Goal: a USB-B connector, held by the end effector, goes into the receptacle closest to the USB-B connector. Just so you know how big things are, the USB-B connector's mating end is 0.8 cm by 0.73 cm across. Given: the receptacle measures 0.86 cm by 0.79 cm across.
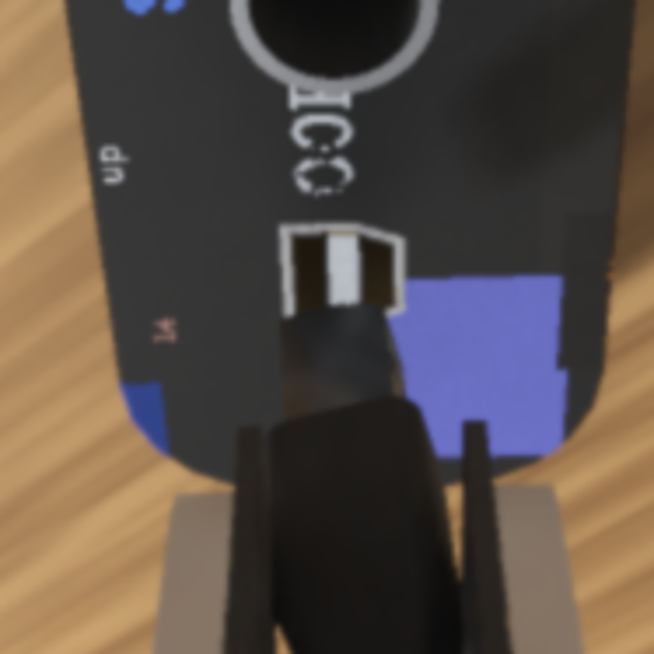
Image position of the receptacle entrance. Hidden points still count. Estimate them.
(343, 276)
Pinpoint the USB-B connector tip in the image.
(343, 345)
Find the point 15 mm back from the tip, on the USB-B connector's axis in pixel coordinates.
(357, 488)
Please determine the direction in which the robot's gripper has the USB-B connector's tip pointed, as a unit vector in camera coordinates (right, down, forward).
[-0.05, -0.67, 0.74]
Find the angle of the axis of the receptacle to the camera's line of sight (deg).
37
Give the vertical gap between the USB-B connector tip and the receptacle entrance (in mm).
10.0
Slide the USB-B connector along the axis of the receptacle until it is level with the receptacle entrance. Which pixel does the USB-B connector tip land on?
(342, 261)
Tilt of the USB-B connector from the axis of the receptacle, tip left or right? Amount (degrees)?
3 degrees left
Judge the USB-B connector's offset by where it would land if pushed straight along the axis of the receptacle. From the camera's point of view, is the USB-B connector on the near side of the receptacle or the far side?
The near side.
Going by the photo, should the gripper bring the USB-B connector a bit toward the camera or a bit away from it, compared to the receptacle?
A bit away from the camera, 1.5 mm.
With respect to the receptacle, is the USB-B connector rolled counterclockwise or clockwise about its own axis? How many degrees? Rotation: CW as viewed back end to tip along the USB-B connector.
14 degrees counterclockwise
